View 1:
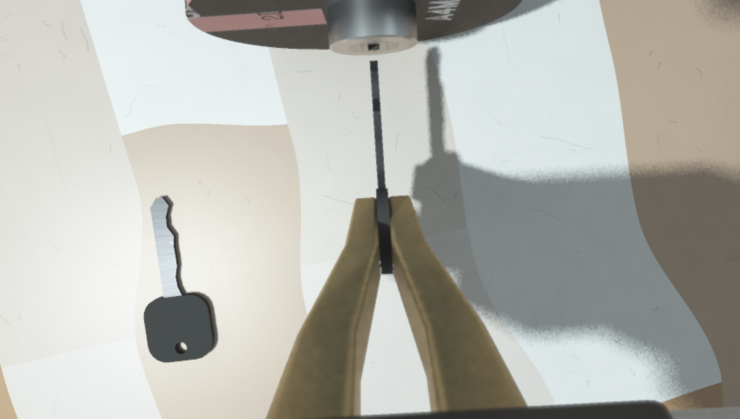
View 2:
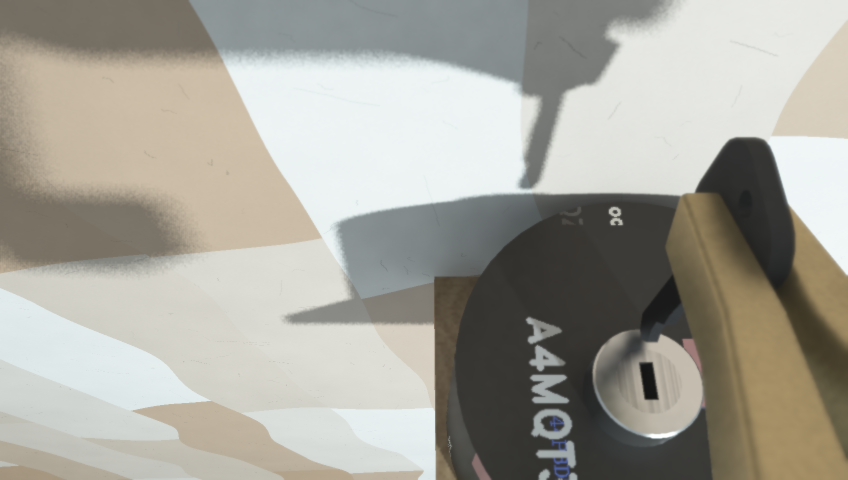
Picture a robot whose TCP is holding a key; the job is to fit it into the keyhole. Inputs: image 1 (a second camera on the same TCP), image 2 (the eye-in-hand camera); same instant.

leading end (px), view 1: (373, 61)
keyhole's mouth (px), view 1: (373, 46)

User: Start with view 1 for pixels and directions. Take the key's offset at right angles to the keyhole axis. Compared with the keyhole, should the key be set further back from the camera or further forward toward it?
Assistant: Further forward
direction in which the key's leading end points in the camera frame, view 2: [-0.01, 0.47, 0.88]
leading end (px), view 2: (645, 334)

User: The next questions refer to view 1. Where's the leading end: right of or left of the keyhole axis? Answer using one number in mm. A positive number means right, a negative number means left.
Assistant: -0.2
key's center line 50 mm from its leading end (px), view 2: (754, 207)
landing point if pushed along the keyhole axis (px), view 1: (373, 53)
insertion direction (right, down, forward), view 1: [-0.06, -1.00, -0.07]
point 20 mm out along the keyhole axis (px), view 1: (378, 128)
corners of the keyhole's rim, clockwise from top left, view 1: (367, 44), (379, 43), (379, 49), (368, 50)
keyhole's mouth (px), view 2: (648, 380)
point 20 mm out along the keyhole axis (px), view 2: (683, 347)
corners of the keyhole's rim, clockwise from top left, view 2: (638, 362), (652, 362), (658, 400), (644, 400)

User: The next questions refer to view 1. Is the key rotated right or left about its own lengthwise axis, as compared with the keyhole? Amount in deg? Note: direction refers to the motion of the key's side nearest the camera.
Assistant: 0°
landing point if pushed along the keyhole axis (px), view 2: (643, 337)
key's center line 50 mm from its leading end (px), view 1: (385, 251)

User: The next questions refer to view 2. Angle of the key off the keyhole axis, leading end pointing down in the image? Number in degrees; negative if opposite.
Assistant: 0
